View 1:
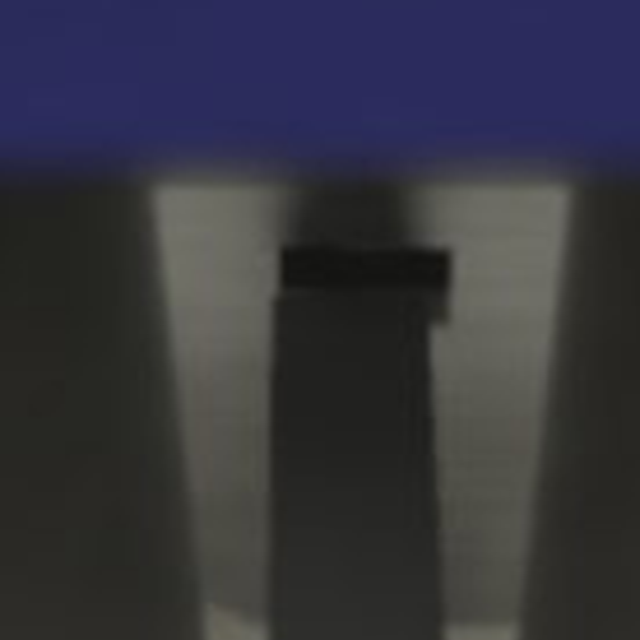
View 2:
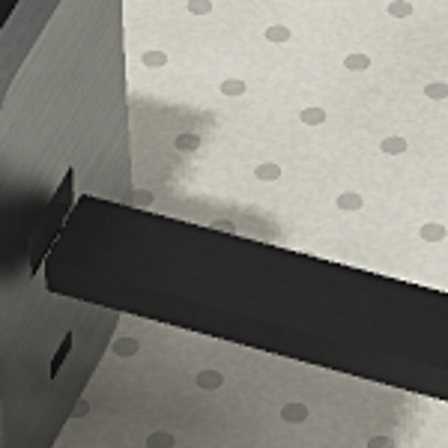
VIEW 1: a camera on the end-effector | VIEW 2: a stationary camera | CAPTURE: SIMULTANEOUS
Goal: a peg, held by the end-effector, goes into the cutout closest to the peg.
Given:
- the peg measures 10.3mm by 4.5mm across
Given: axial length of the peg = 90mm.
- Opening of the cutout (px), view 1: [363, 287]
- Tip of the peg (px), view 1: [350, 321]
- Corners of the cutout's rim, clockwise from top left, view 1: [277, 248], [451, 250], [447, 324], [278, 322]
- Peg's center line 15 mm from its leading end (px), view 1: [352, 475]
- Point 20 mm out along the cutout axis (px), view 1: [363, 481]
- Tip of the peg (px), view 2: [62, 241]
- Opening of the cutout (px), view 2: [51, 221]
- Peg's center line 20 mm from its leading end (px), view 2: [242, 290]
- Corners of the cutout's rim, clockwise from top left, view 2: [71, 166], [73, 205], [32, 276], [29, 237]
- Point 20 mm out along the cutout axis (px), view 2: [231, 265]
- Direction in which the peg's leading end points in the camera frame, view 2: [-0.94, -0.22, 0.28]
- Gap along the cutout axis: 1.5 mm
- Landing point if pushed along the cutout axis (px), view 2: [49, 238]
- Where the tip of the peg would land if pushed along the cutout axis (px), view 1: [350, 308]
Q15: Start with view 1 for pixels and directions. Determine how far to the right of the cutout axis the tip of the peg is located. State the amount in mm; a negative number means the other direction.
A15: -0.9
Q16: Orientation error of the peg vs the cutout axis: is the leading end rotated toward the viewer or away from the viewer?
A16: Toward
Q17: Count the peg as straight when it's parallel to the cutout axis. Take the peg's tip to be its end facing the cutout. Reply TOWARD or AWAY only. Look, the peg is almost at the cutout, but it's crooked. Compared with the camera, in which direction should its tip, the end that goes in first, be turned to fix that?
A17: AWAY
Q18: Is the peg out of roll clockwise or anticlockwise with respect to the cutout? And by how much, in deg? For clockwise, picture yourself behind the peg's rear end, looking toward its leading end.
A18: 1° anticlockwise
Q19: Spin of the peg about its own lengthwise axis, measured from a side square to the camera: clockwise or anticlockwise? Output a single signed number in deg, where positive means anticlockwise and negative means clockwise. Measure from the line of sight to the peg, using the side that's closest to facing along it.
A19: -1
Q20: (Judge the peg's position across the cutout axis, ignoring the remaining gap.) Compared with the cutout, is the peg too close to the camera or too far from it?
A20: Too far
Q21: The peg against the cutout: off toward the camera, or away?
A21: away
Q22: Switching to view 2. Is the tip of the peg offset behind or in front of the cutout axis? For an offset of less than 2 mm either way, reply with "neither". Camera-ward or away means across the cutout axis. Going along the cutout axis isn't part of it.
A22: neither
